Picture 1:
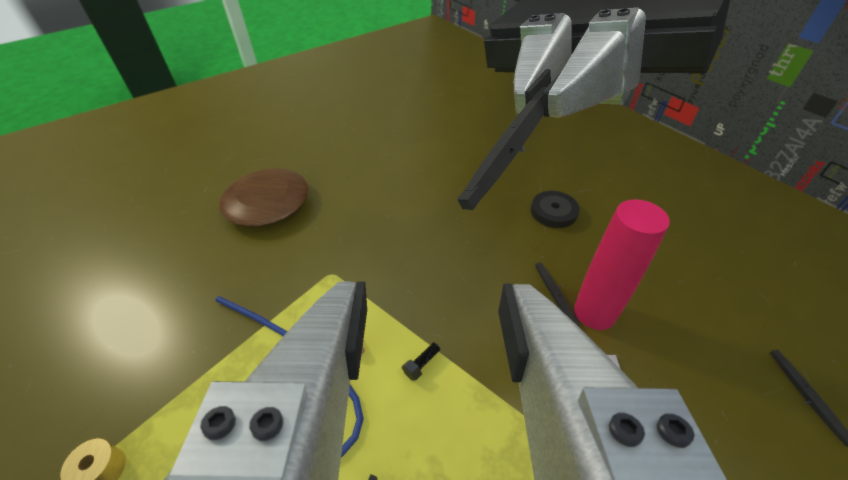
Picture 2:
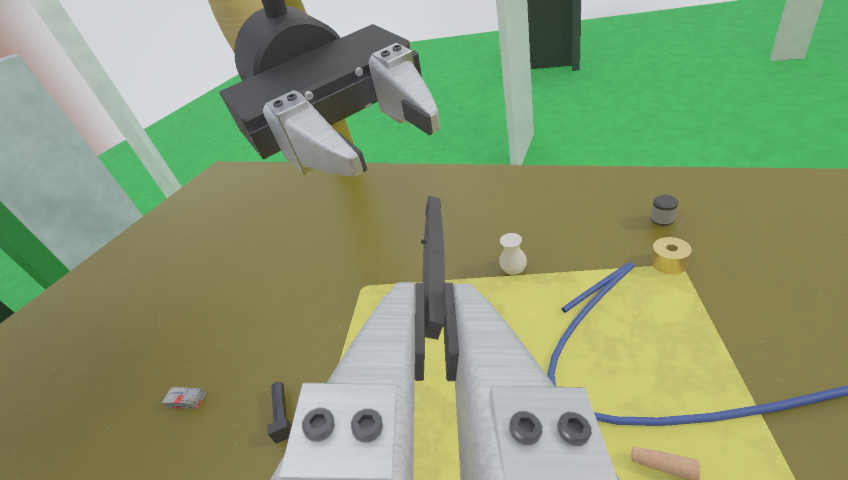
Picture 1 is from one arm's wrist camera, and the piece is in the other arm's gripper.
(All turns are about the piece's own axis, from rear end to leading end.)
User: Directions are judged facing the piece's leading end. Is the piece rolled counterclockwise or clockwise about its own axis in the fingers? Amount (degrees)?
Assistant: Counterclockwise, 12.6°
